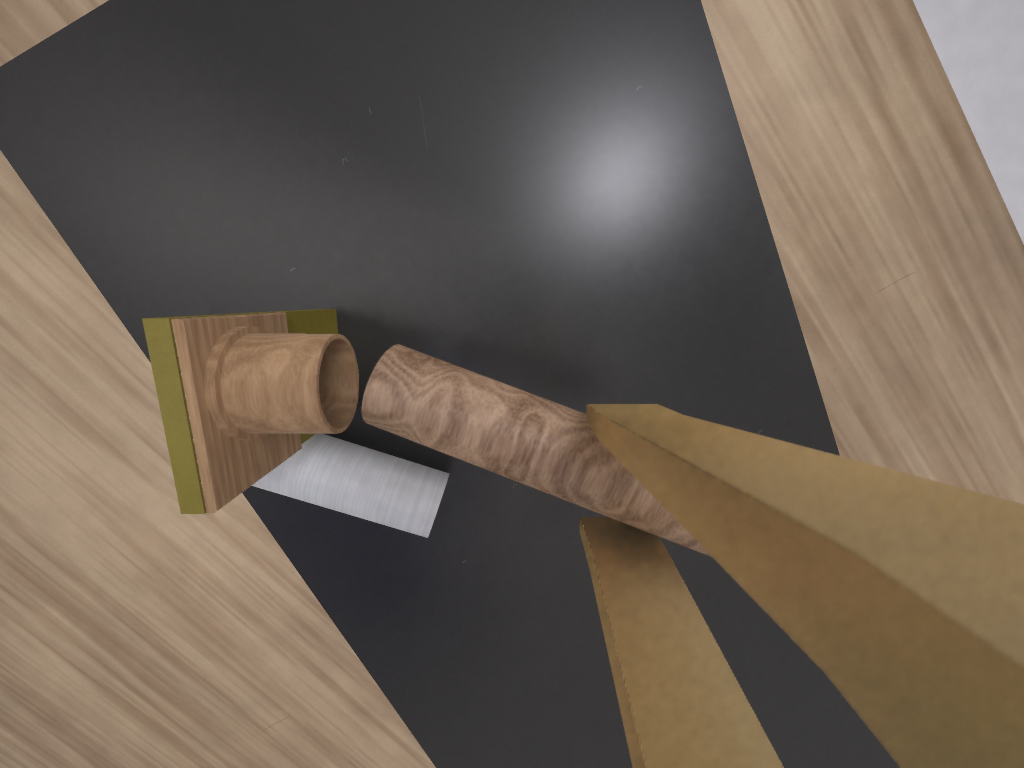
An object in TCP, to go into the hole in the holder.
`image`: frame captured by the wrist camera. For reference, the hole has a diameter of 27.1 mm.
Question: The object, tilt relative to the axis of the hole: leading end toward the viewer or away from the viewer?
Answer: Away
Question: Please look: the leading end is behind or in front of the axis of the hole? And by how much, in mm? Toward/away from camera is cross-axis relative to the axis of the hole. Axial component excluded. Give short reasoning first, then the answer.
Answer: Leading end at x=385, y=384, hole at x=340, y=383
Gap along the axis ≈ 13.1 mm
Pushed straight in, it lands at x=342, y=383
Its miss has a component of 1.8 px away from the viewer
Scale that way ≈ 1.4 px/mm
Offset = 1.8 / 1.4 = 1.3 mm
=> Behind, 1.3 mm
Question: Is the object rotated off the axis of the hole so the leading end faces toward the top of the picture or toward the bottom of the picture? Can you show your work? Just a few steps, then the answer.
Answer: Leading end at x=385, y=384
50 mm back along its center line: x=539, y=442
If it were straight, that would be at x=548, y=384
The difference has a component of 56.9 px toward the bottom of the picture
At about 3.3 px/mm, that's 56.9 / 3.3 = 17.2 mm
Its back end leans asin(17.2 / 50) = 20° that way, so its leading end points toward the top of the picture
=> Up
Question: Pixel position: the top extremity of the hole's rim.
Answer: x=340, y=338
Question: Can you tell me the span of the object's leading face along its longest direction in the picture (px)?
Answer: 85 px
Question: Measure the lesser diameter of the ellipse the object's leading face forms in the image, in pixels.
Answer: 31 px
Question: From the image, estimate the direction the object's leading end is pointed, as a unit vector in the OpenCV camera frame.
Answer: [-0.94, -0.35, 0.06]
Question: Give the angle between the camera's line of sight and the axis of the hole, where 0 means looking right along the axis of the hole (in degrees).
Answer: 67 degrees
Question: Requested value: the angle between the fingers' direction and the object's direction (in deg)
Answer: 81 degrees
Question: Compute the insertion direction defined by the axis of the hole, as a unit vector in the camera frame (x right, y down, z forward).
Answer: [-1.00, 0.00, -0.02]
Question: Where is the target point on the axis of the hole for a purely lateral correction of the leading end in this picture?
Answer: x=384, y=383
